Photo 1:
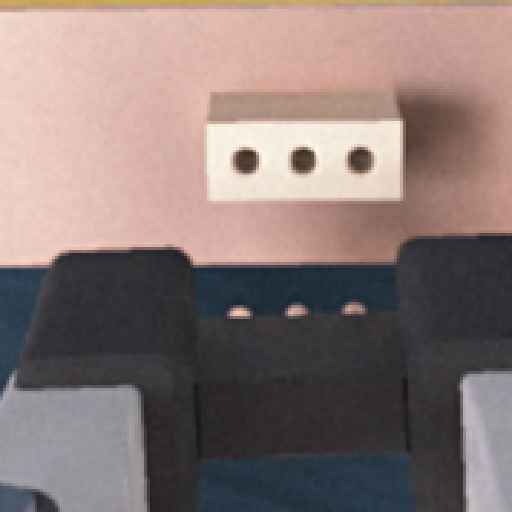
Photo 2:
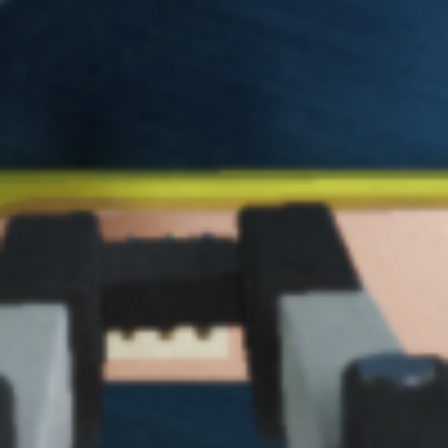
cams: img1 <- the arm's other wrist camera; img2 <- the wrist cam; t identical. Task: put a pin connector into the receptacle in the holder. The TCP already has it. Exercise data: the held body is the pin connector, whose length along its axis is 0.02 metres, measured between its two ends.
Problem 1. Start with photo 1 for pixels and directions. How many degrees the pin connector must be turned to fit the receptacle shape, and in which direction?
1.9° clockwise
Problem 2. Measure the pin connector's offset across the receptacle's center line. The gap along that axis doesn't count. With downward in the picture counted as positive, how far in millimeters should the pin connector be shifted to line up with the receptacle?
-9.3 mm
